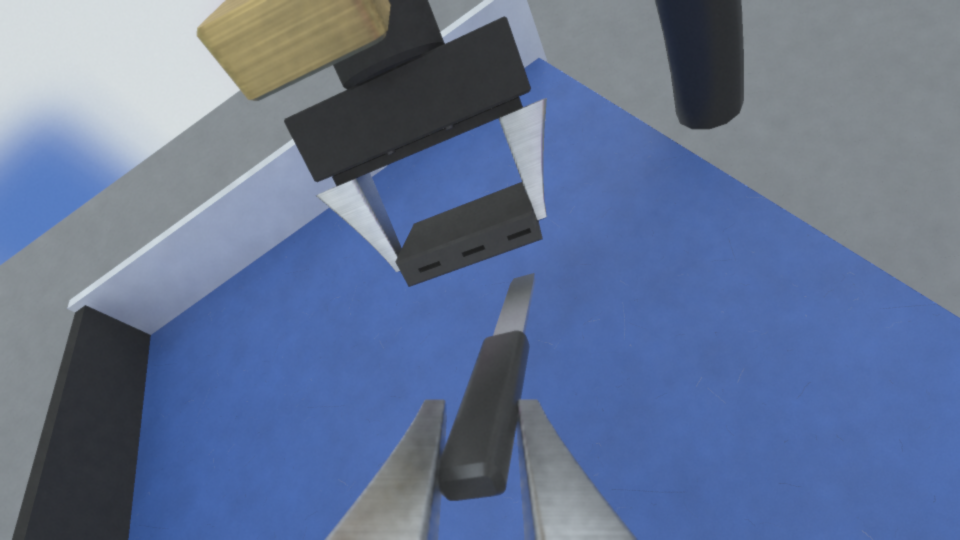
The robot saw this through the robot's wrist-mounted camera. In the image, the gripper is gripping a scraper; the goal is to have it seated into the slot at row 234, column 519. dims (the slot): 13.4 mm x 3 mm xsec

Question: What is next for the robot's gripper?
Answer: Swing the scraper's rear end 8° right and 6° farther from the camera, pivoting on its tip. Shift the scraper 12.5 mm closer to the camera. Then push it straight in.

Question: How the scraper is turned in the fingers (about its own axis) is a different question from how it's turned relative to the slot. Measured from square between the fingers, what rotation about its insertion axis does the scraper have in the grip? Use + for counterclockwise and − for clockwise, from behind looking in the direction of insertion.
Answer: 20°

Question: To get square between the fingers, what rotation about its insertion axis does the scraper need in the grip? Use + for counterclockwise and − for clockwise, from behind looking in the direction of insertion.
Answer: -20°
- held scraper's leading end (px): (524, 276)
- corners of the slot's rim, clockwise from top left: (506, 236), (529, 227), (531, 232), (508, 240)
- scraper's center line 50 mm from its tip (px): (512, 321)
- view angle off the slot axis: 22°
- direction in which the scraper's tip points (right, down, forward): [0.19, -0.35, 0.92]
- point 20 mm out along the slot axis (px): (520, 248)
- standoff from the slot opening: 26.7 mm
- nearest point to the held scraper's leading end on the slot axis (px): (521, 254)
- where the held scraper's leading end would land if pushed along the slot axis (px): (521, 255)
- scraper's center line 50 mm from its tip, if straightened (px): (530, 331)
